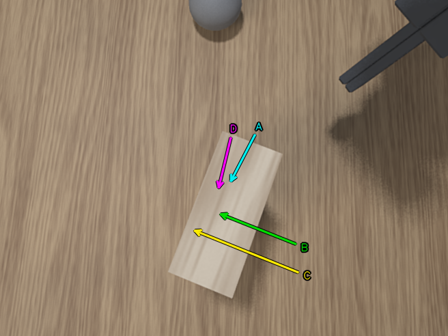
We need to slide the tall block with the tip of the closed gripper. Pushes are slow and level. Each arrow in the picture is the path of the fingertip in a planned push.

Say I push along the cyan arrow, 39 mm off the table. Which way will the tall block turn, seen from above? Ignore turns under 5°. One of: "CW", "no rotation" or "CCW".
no rotation
